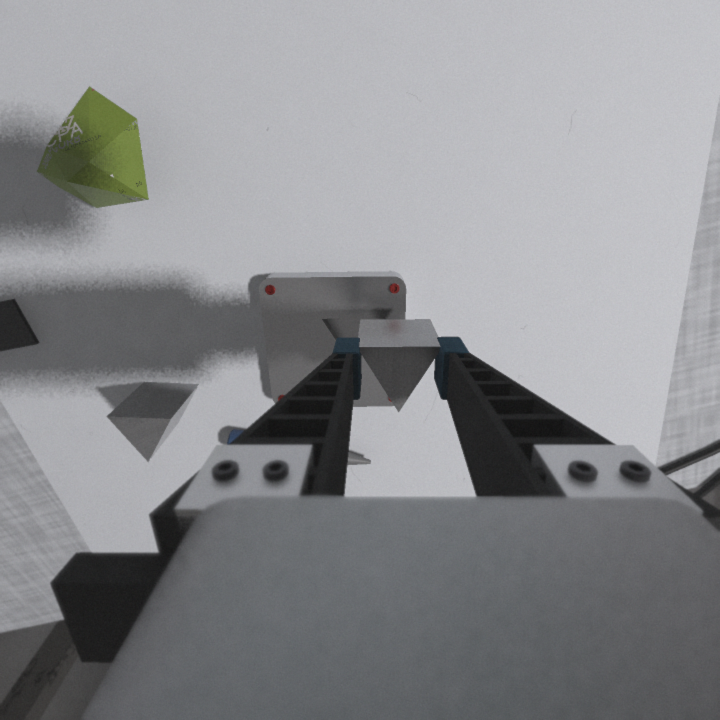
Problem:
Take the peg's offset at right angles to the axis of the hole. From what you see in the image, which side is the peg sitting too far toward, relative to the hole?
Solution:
The right
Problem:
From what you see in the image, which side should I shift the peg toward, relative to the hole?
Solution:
The left
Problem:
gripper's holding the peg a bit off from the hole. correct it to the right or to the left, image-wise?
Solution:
to the left
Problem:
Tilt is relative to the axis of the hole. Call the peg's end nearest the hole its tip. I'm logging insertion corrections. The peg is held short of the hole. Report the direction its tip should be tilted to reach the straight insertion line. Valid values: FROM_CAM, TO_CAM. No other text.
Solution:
TO_CAM
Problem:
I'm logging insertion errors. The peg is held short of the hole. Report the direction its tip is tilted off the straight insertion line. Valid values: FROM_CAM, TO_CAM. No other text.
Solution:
FROM_CAM
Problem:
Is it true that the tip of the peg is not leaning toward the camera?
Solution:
Yes
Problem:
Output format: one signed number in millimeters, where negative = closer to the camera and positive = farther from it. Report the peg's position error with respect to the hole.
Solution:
-5.8
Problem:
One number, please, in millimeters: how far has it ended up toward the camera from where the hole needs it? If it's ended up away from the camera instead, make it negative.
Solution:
+5.8 mm
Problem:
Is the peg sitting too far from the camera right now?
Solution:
No
